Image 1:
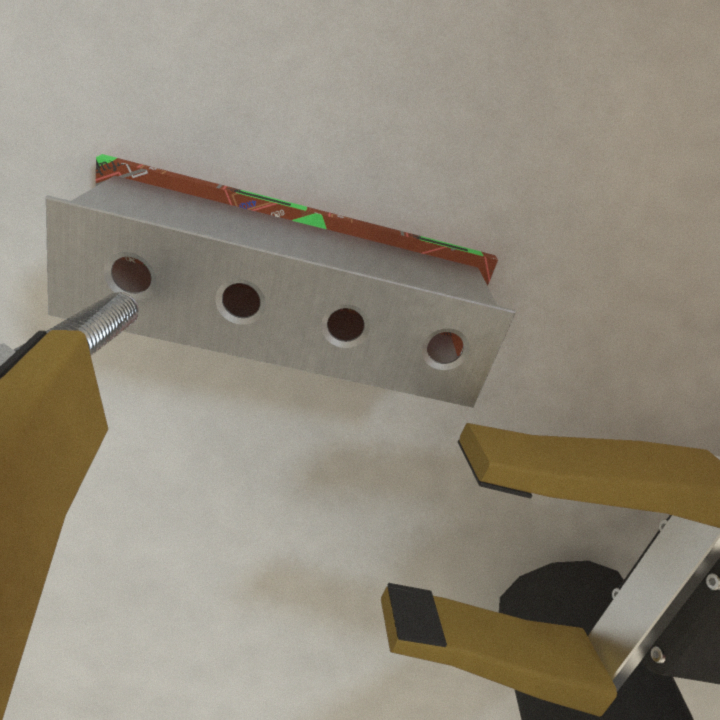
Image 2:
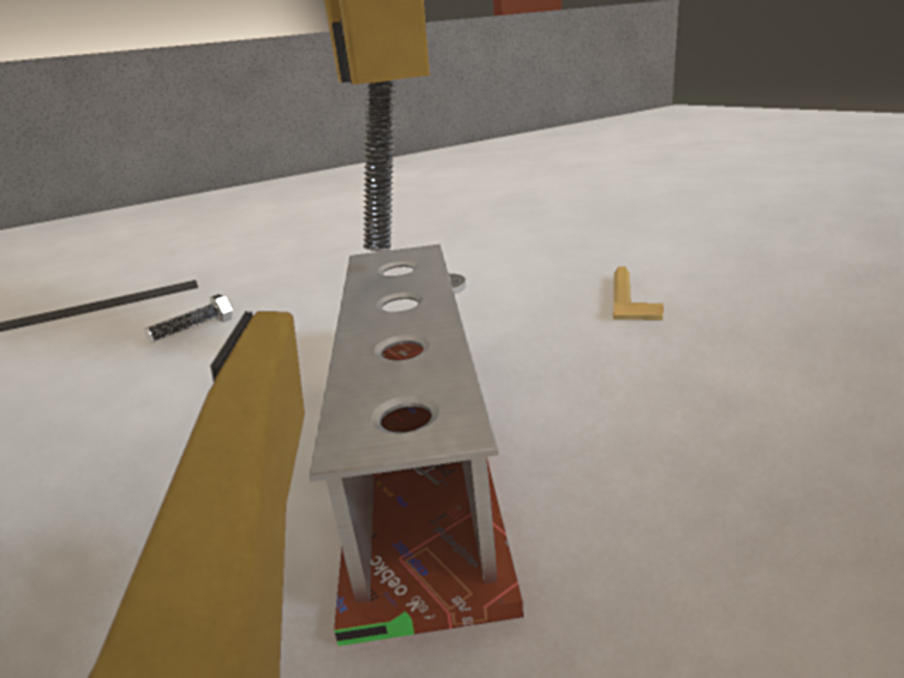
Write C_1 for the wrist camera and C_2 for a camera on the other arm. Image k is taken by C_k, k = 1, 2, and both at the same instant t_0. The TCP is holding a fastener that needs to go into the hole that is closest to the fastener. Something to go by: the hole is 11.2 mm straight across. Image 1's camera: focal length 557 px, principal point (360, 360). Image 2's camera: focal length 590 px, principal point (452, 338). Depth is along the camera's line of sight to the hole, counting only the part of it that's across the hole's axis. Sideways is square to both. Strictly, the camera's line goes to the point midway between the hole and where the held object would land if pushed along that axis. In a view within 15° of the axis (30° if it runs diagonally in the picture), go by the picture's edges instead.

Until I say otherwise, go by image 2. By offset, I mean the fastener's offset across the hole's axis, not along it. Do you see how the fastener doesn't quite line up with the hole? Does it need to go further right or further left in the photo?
It needs to go further right.
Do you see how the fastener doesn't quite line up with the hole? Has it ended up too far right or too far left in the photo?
It's ended up too far left.
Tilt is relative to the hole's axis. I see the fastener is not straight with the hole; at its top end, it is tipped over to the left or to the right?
It is tipped to the right.
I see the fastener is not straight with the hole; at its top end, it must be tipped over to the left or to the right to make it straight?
It must be tipped to the left.
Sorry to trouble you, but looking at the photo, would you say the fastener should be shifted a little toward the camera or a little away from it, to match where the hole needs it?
away
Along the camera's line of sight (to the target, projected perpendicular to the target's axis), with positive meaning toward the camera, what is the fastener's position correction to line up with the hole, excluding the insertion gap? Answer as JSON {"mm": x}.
{"mm": -1}
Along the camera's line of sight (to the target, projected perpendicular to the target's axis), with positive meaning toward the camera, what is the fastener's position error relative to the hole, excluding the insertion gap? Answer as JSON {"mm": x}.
{"mm": 1}
